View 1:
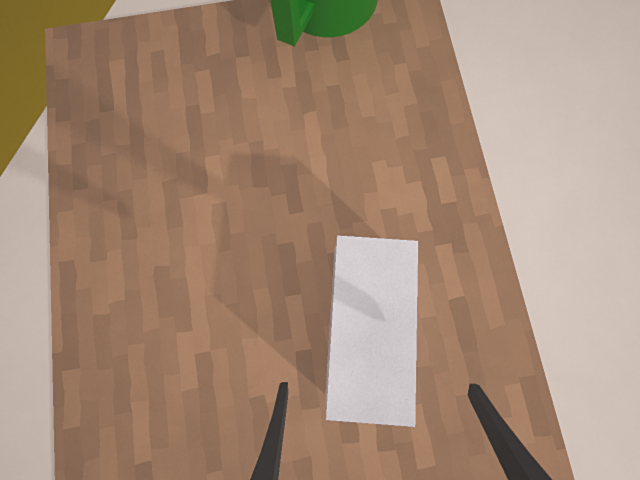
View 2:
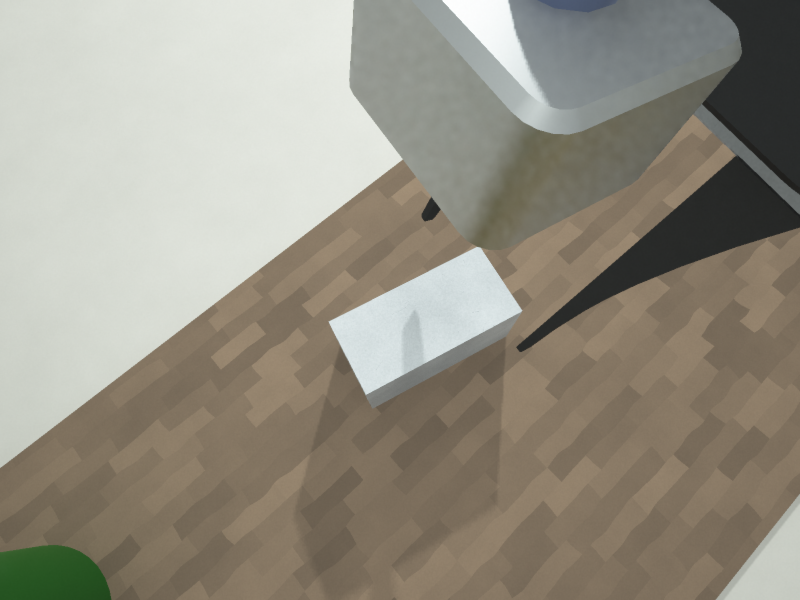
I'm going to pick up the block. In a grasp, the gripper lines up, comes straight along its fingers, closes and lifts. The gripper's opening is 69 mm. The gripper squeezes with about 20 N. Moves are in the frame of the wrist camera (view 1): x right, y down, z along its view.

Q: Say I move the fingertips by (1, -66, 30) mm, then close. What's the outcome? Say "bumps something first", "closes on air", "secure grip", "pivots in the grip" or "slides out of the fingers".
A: closes on air
